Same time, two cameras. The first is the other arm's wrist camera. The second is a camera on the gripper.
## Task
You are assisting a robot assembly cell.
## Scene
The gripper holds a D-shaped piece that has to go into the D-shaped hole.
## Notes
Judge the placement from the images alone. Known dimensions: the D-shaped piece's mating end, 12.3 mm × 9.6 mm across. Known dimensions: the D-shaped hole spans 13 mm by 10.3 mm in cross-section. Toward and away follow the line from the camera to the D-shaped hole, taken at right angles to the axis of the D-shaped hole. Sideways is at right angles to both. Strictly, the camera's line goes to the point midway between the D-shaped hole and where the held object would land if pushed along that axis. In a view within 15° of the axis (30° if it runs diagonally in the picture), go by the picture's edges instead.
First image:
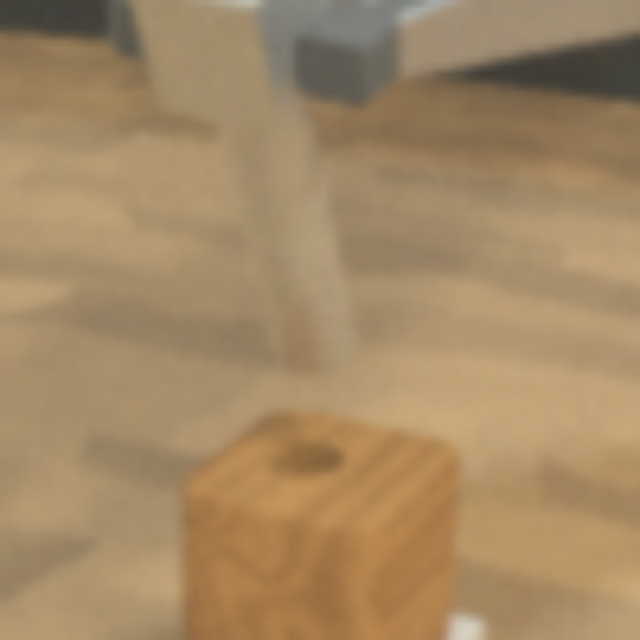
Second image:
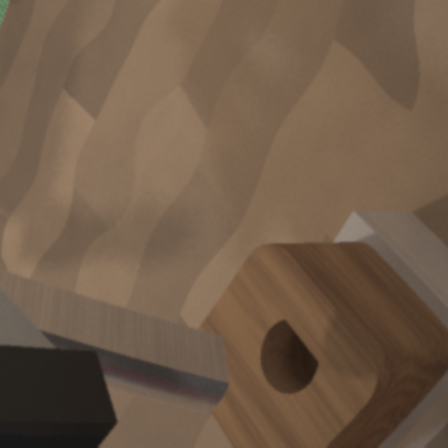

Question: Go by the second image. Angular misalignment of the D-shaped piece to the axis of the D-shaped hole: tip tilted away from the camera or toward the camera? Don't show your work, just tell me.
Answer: toward
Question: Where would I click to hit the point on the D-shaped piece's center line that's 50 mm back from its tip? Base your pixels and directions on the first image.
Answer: [254, 86]
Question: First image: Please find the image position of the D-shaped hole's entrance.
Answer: [303, 458]
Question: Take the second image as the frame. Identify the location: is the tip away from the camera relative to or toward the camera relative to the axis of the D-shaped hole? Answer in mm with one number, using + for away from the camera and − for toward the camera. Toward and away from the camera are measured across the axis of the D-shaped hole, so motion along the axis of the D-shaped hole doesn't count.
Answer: 0.9
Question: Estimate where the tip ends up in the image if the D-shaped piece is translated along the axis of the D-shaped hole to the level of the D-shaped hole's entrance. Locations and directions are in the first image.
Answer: [310, 459]
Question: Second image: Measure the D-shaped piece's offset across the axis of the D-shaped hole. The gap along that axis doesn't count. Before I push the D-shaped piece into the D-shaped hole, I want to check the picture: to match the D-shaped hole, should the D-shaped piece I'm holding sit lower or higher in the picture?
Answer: higher
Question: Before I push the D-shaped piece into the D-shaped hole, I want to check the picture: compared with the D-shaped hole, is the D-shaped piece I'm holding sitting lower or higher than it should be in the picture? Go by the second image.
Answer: lower
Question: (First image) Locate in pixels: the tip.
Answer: [312, 343]
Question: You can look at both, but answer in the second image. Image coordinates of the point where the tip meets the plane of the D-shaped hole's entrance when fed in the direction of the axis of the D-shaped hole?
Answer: [285, 361]
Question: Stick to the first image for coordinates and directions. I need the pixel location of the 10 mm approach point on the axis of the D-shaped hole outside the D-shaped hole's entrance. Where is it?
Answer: [304, 396]
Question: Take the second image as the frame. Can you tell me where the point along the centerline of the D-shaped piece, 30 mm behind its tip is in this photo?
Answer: [35, 322]
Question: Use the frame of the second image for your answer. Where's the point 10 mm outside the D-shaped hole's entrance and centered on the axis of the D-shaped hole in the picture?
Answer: [253, 362]
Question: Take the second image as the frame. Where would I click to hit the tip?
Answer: [214, 374]
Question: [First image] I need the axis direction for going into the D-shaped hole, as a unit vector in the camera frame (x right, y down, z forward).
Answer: [-0.02, 0.84, 0.55]
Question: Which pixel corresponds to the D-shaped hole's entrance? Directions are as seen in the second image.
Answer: [288, 356]
